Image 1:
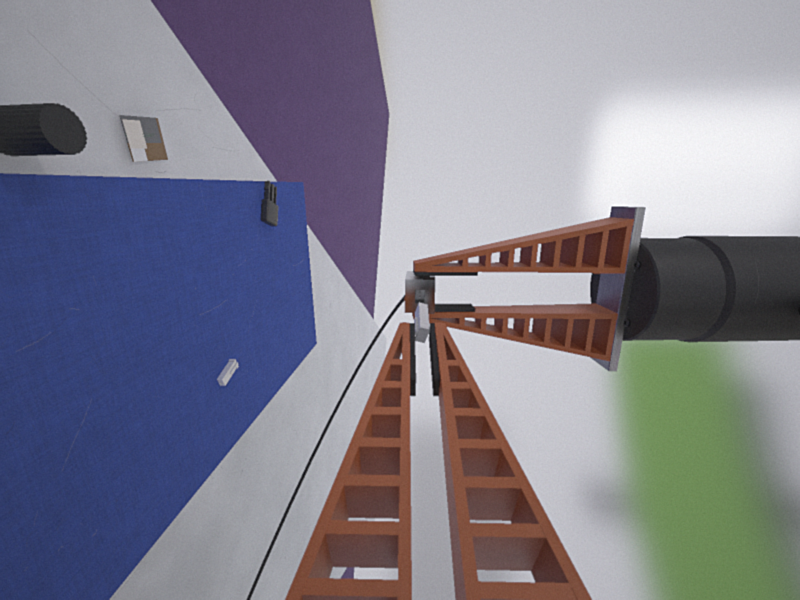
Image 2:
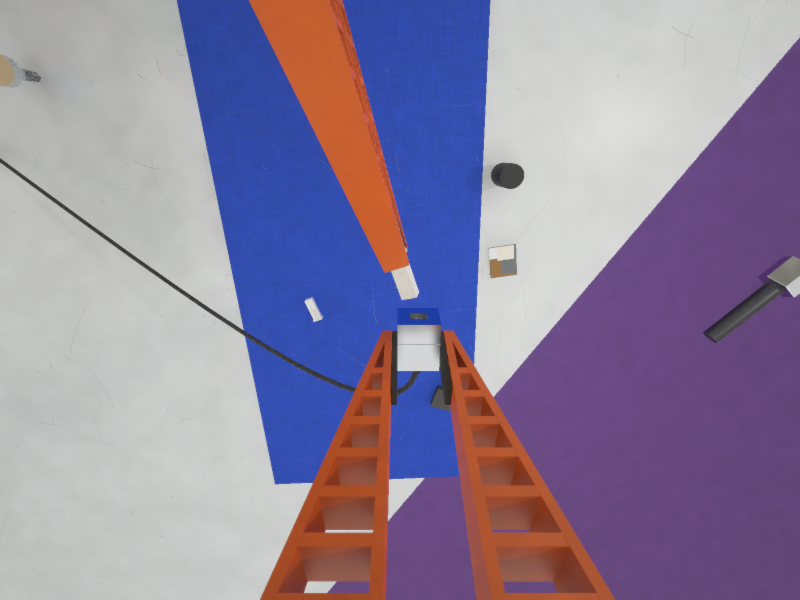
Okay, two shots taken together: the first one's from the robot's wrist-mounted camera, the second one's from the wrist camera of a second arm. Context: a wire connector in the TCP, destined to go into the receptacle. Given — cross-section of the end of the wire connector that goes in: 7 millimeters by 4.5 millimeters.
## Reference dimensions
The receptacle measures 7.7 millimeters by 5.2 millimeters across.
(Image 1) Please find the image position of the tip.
(421, 308)

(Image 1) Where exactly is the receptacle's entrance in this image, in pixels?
(419, 296)

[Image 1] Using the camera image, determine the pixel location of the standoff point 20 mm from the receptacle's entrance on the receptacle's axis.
(419, 307)

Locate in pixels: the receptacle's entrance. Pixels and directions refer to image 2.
(418, 316)

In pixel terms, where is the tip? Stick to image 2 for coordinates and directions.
(410, 296)

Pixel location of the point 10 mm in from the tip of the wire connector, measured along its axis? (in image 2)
(403, 276)

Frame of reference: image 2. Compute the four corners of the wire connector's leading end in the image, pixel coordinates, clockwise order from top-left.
(404, 295), (419, 292), (416, 298), (401, 300)

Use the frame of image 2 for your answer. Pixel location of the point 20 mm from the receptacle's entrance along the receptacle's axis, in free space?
(419, 274)

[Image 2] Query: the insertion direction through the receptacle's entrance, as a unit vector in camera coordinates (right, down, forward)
[0.00, 0.91, 0.41]

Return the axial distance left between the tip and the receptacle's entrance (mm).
10 mm

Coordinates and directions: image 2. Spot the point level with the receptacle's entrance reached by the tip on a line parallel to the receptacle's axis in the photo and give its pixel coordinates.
(410, 316)

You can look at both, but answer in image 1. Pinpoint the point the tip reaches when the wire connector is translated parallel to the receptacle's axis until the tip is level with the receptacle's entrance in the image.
(421, 303)

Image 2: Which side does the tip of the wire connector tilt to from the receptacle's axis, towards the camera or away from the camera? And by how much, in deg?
Away, 3°

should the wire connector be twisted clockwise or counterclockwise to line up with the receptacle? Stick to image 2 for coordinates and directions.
counterclockwise

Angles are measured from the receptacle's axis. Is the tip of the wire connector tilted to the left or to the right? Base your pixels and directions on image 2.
The tip is tilted to the right.

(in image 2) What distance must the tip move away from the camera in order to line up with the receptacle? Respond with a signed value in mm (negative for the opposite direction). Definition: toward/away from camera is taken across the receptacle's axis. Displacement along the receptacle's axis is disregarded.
1

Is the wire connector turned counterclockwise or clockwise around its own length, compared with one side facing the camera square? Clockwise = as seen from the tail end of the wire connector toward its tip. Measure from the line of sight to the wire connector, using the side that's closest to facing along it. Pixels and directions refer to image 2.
Clockwise

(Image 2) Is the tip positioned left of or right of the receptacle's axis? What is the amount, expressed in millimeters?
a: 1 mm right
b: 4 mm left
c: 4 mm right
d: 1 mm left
b

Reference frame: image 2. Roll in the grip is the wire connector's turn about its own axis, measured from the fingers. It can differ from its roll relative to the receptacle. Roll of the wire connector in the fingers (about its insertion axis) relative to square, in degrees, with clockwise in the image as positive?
17°

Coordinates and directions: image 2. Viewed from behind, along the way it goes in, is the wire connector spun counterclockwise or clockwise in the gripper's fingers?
clockwise

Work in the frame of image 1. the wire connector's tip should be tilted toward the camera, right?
no

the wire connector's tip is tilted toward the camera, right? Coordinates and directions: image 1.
yes

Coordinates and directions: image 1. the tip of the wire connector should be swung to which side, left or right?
right

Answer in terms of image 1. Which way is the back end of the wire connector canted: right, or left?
It's canted right.
